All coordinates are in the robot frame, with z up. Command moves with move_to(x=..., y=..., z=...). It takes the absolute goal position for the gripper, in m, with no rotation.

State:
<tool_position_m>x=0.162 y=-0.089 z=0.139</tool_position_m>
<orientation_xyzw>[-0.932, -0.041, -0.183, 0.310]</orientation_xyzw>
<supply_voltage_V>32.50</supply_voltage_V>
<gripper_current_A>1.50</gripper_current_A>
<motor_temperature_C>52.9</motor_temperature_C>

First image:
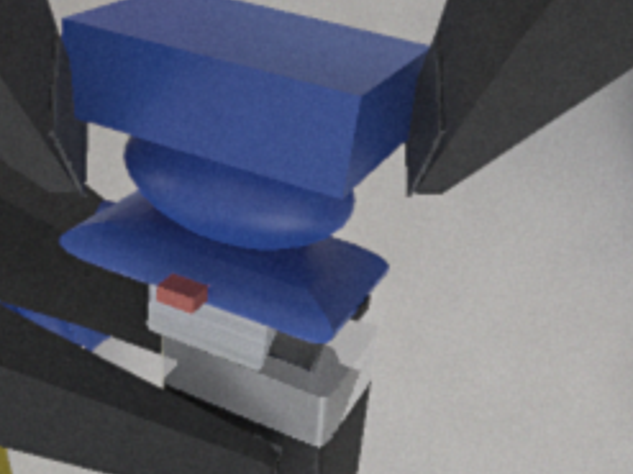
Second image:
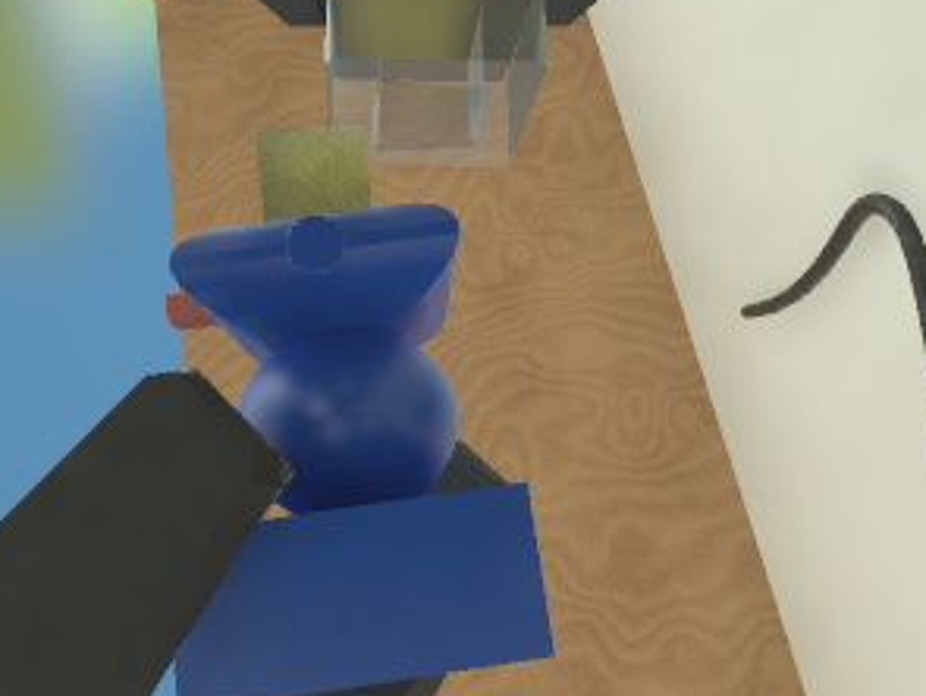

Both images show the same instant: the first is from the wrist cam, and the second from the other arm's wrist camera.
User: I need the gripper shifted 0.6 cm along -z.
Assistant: move_to(x=0.162, y=-0.089, z=0.133)
